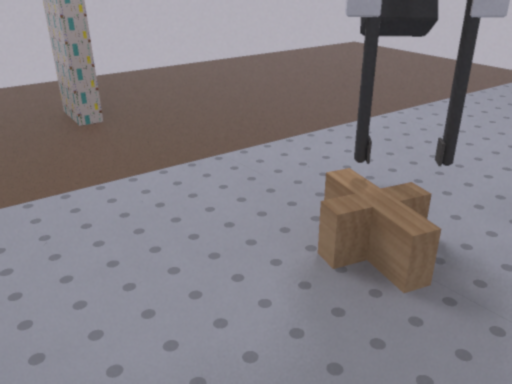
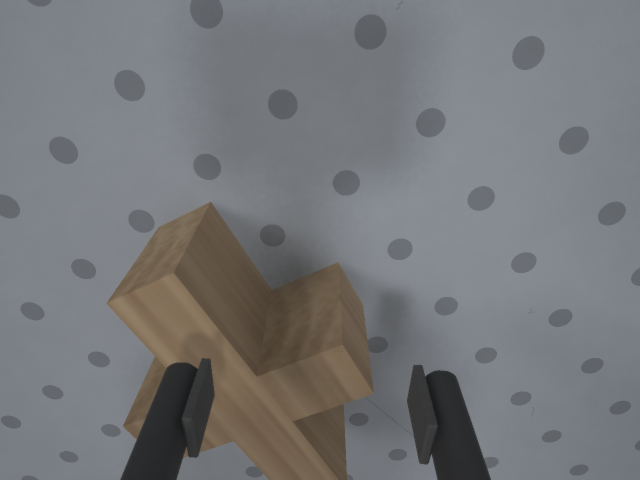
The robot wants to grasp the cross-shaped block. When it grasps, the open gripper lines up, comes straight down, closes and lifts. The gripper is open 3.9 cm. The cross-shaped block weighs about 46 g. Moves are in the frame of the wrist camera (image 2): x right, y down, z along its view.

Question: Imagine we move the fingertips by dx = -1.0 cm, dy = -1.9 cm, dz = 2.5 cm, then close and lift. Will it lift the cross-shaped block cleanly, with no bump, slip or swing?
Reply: No.

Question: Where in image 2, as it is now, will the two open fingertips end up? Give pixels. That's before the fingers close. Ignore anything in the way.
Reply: [196, 271] and [350, 276]

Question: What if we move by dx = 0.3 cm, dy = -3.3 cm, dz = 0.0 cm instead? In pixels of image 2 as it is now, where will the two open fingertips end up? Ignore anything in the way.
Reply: [228, 207] and [424, 214]

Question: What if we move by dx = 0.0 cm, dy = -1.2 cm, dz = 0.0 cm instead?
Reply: [213, 317] and [409, 323]

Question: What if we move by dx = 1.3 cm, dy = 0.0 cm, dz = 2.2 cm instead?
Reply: [286, 351] and [444, 356]

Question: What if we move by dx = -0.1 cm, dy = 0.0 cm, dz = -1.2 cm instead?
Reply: [193, 396] and [419, 403]
